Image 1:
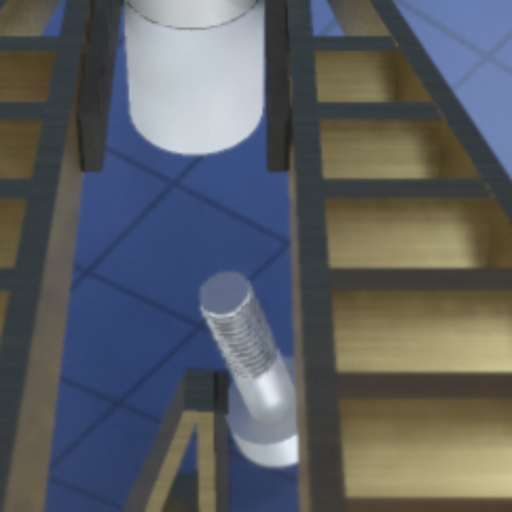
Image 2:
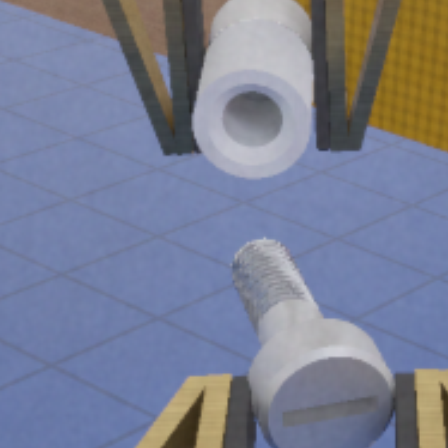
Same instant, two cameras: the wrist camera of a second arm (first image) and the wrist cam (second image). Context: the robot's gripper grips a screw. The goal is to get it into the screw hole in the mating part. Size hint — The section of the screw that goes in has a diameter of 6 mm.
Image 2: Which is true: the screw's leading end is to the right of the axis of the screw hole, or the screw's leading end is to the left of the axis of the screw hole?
right
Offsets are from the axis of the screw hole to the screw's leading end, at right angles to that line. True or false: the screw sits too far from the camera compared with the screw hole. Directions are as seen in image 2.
True
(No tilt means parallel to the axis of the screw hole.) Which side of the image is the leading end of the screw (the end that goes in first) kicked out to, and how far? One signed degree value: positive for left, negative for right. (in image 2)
15°
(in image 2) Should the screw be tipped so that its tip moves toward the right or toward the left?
Its tip should move toward the right.
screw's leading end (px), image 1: (224, 292)
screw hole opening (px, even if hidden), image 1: (196, 105)
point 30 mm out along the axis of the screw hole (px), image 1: (202, 307)
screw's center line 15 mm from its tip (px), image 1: (260, 374)
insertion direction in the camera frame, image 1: [0.00, -0.80, -0.60]
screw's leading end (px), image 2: (261, 266)
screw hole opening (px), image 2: (251, 125)
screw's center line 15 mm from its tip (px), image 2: (300, 347)
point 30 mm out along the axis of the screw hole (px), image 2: (234, 258)
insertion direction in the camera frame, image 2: [-0.03, -0.52, 0.85]
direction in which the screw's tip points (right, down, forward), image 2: [-0.29, -0.50, 0.81]
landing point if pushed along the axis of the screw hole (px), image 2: (274, 135)
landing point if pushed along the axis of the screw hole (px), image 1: (221, 95)
